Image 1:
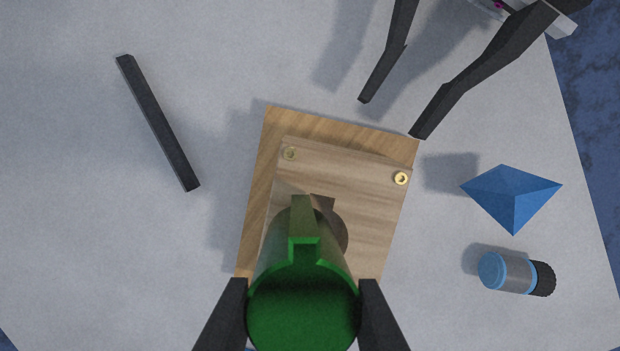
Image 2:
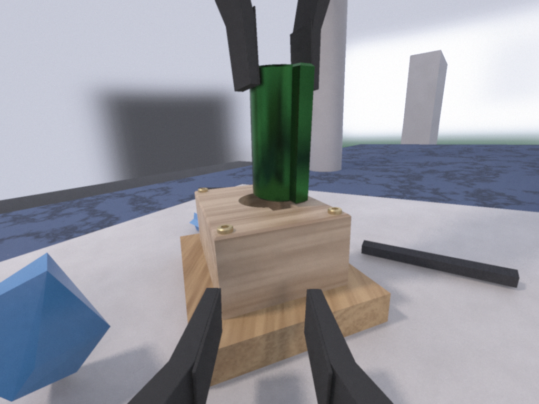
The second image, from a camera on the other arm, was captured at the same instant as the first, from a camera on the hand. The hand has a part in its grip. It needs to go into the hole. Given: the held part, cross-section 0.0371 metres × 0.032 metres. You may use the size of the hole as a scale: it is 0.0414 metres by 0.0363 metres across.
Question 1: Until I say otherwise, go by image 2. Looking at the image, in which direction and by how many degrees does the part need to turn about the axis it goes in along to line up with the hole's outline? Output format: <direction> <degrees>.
clockwise 12
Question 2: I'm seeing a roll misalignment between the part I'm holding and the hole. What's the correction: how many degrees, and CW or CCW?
12° CW
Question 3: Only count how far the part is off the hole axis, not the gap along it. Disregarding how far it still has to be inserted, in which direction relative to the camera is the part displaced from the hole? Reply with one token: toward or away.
away
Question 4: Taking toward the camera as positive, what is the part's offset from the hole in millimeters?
-1.1 mm
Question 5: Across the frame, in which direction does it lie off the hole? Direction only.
right
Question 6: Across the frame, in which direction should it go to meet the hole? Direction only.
left
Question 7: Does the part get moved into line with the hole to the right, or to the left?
left
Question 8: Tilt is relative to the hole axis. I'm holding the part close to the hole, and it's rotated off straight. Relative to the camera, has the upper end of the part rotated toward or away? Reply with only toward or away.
toward
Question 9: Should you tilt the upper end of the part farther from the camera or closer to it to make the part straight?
farther
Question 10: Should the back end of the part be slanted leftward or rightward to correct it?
It should be slanted leftward.
